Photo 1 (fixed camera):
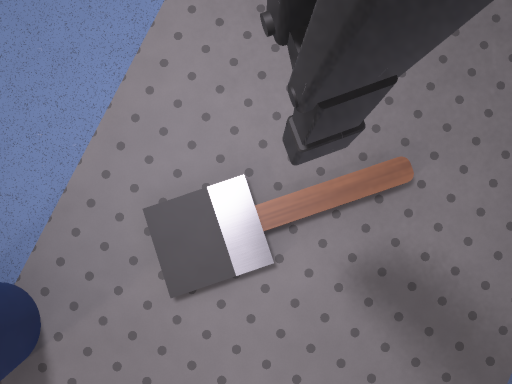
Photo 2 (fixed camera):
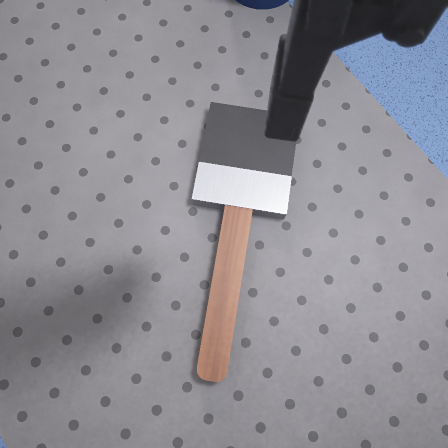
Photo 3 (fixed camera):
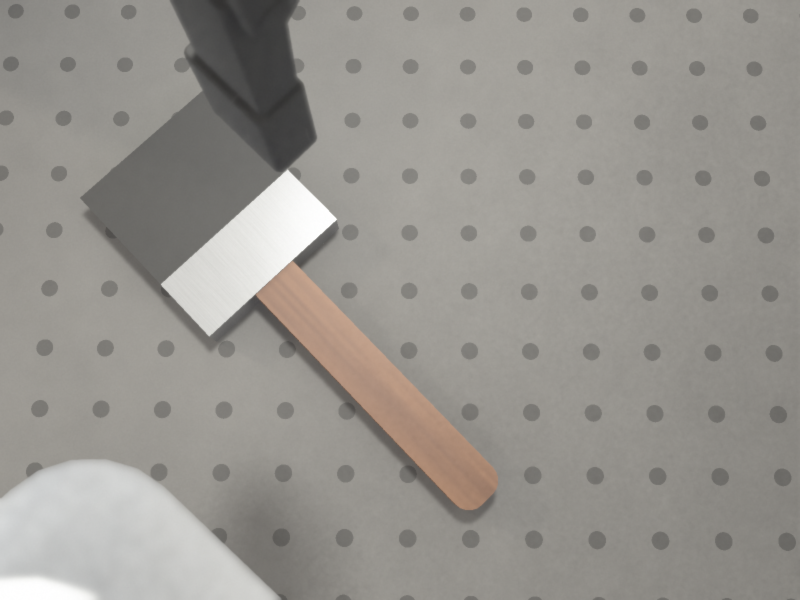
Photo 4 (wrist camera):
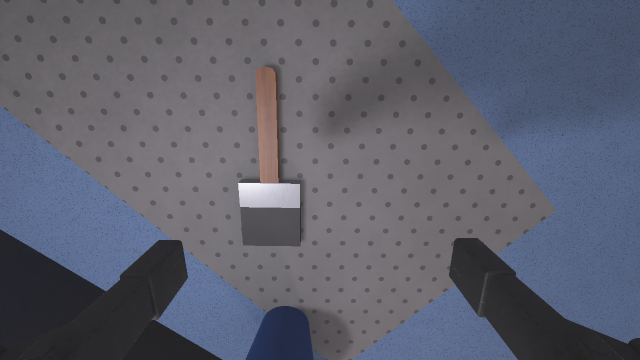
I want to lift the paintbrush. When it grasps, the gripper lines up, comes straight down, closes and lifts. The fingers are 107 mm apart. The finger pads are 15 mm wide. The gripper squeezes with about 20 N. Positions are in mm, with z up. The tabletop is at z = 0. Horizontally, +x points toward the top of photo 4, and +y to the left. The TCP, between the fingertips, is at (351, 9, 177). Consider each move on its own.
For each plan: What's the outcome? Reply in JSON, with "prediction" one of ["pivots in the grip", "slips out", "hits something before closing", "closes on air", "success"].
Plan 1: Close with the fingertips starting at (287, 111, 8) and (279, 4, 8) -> {"prediction": "success"}
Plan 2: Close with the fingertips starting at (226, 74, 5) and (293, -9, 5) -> {"prediction": "slips out"}
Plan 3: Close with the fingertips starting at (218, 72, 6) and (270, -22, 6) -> {"prediction": "closes on air"}
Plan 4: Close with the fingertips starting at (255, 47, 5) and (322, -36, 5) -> {"prediction": "hits something before closing"}
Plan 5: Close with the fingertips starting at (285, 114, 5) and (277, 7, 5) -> {"prediction": "success"}
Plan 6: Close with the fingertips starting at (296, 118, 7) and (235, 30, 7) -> {"prediction": "slips out"}
